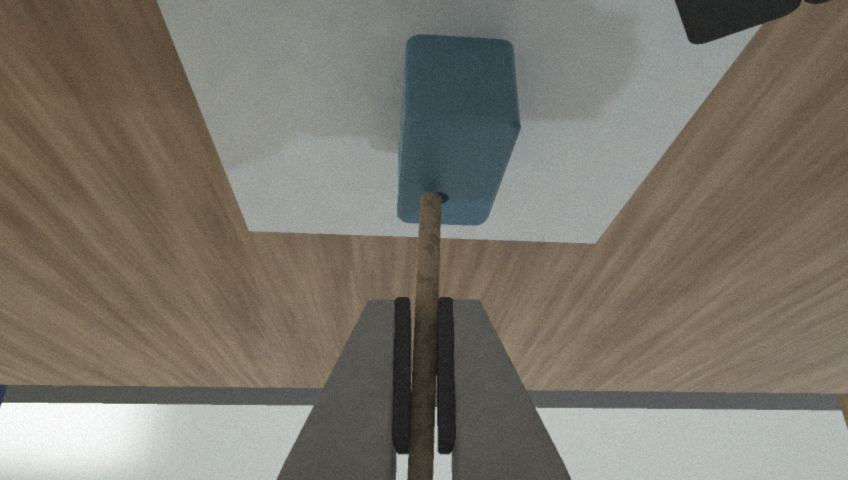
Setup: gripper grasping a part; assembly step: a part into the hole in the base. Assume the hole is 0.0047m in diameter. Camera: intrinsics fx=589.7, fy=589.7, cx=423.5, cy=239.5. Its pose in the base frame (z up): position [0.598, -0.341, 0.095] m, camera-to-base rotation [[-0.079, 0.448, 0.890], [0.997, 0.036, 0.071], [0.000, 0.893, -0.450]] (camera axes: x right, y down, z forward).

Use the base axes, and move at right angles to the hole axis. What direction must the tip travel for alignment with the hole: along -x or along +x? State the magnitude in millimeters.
+x, 2.5 mm
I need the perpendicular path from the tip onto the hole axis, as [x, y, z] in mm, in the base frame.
[2.5, 1.3, 0.0]
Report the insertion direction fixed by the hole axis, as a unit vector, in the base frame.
[0.00, 0.00, -1.00]
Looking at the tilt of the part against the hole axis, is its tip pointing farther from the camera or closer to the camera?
Closer
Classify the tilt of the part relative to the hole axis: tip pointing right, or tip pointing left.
Right
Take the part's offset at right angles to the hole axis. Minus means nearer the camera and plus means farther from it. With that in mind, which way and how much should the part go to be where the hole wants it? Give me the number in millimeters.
+2.7 mm
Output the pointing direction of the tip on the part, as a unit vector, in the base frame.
[-0.06, 0.03, -1.00]
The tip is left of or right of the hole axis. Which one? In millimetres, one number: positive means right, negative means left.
-1.0
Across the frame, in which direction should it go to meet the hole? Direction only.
right
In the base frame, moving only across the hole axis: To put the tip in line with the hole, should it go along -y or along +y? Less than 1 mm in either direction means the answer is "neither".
+y
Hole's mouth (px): [436, 198]
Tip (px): [431, 191]
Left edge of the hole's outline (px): [424, 198]
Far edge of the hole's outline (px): [436, 204]
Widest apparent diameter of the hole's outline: 24 px
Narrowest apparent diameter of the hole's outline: 12 px
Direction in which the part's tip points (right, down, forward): [0.04, -0.92, 0.40]
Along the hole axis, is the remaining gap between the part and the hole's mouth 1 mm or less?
Yes
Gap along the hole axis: 0.2 mm
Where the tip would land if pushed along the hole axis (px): [431, 191]
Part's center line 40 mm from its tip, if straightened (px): [432, 407]
